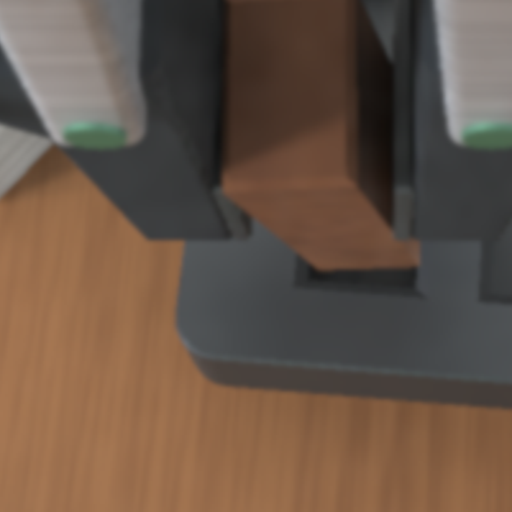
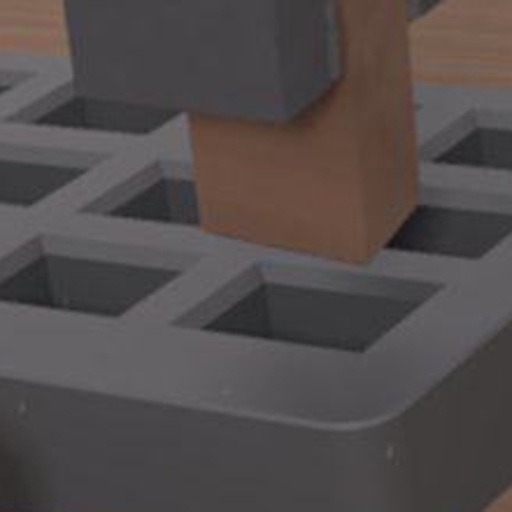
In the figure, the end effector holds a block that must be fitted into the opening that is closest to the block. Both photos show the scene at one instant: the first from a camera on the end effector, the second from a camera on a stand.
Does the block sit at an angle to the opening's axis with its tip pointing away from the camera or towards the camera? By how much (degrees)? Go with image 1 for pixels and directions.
Away, 7°
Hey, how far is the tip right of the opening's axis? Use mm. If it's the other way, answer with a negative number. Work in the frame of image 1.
0.2
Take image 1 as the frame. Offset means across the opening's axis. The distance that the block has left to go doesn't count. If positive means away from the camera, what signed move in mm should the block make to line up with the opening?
+1.7 mm
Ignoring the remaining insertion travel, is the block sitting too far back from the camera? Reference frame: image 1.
No.
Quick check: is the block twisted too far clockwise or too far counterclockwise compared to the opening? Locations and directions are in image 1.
counterclockwise
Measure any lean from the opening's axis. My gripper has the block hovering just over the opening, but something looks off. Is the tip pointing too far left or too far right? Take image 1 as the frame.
Too far right.
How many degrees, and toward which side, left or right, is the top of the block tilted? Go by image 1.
9 degrees, left
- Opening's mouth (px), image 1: (368, 206)
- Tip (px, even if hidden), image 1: (369, 194)
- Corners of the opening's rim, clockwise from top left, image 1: (321, 130), (427, 138), (416, 285), (306, 276)
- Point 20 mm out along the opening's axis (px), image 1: (366, 146)
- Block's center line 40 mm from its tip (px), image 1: (297, 101)
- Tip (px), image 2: (312, 222)
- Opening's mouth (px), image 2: (307, 304)
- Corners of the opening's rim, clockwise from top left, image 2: (188, 320), (262, 267), (426, 288), (356, 344)
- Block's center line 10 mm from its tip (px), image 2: (303, 134)
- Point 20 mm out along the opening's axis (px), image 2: (280, 115)
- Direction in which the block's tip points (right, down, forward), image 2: [0.10, 0.84, 0.54]
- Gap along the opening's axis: 8.9 mm
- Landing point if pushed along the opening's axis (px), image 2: (323, 305)
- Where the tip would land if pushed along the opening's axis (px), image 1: (370, 219)
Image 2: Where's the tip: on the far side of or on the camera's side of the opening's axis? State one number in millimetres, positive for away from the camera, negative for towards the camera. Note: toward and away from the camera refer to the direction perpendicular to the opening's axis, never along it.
-0.6
